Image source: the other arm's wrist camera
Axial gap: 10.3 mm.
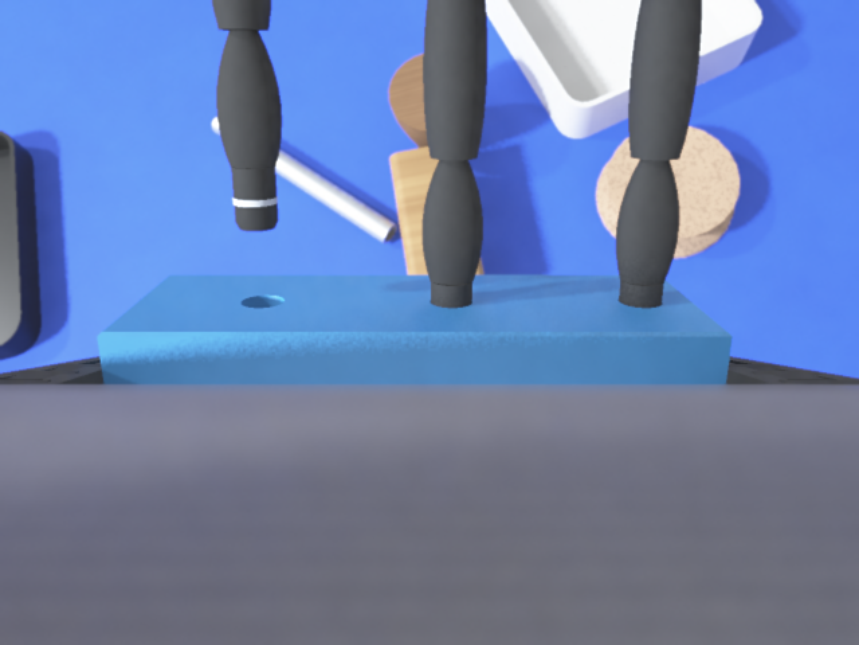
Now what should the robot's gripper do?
It's lined up and straight, so slide it straight in.
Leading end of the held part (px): [257, 228]
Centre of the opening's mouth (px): [262, 301]
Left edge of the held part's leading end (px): [239, 228]
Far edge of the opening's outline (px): [262, 295]
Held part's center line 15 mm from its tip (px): [249, 111]
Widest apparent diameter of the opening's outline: 43 px
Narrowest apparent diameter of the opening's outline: 13 px
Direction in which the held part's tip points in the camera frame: [0.00, 0.95, 0.32]
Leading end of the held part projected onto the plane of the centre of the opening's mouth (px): [262, 301]
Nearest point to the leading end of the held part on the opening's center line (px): [257, 228]
